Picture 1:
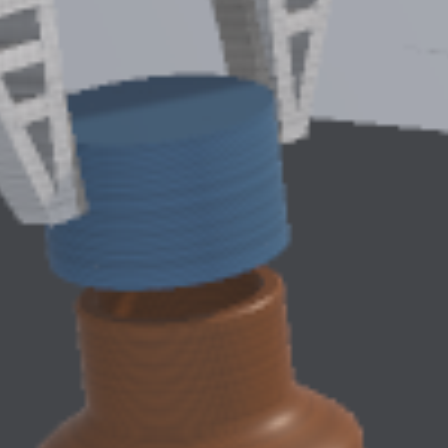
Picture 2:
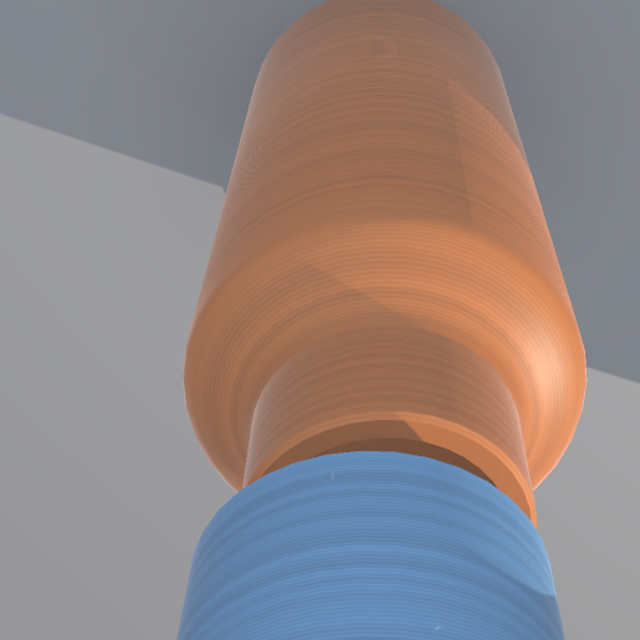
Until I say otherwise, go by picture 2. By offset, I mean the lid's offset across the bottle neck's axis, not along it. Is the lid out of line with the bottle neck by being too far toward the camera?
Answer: No
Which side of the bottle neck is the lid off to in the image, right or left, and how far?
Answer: Left, 1.7 mm
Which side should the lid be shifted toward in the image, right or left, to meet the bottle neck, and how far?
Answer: Right, 1.7 mm
